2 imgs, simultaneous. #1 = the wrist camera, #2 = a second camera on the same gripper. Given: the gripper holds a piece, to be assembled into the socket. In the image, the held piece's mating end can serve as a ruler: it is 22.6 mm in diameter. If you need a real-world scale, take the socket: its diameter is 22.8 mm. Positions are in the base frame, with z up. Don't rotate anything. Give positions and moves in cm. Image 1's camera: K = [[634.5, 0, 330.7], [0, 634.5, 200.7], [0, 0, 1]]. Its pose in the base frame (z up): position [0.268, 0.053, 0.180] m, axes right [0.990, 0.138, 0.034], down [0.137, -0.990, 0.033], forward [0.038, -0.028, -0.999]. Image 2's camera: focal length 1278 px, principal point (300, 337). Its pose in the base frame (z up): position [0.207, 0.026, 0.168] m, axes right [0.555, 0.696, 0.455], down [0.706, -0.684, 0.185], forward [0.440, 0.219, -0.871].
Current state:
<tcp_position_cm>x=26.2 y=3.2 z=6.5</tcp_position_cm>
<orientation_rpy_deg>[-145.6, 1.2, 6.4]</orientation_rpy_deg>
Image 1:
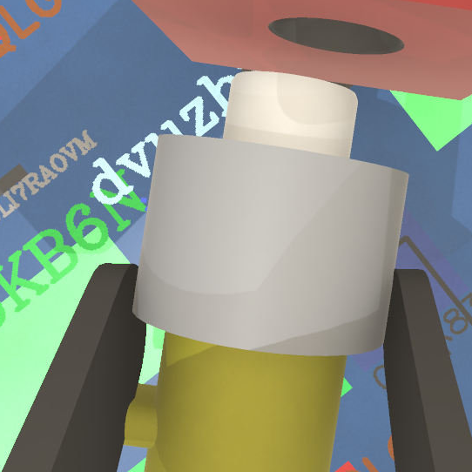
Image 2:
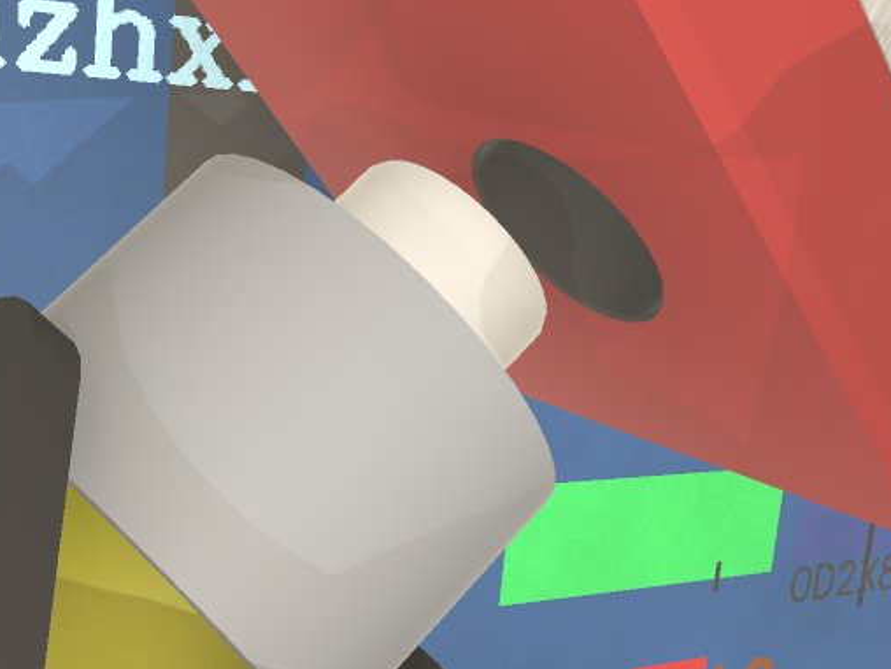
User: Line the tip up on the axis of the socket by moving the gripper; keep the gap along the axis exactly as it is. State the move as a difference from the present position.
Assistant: x=0.6 y=0.0 z=0.2
